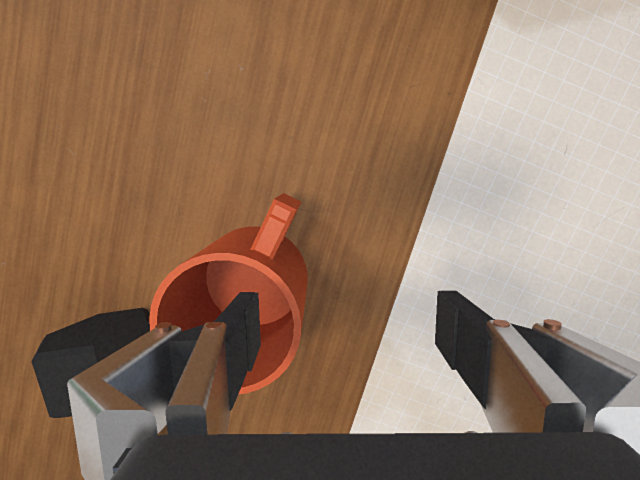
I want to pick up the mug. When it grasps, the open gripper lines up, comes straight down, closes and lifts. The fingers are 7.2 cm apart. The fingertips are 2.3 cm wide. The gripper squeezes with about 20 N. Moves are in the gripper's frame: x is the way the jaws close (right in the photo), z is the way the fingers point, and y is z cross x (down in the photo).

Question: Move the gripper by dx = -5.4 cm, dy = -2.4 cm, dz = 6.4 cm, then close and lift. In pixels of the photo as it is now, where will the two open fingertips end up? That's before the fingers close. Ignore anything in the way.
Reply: [181, 235] and [307, 233]

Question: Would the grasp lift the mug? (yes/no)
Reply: yes

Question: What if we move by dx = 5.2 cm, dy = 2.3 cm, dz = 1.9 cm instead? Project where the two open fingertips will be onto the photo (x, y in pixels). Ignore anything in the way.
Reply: [377, 346] and [531, 345]

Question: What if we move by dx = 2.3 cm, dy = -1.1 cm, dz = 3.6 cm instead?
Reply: [316, 268] and [460, 267]

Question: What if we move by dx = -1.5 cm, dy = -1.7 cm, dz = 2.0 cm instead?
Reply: [232, 265] and [390, 264]

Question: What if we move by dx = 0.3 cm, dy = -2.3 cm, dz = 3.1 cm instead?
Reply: [274, 247] and [424, 246]
